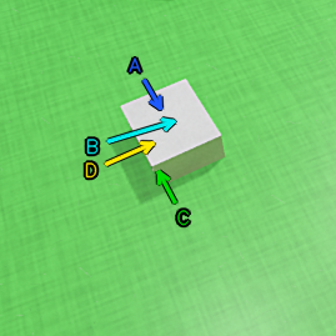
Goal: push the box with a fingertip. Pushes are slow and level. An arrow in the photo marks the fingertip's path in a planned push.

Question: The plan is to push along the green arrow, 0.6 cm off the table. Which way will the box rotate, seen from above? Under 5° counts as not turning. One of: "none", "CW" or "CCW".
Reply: CW
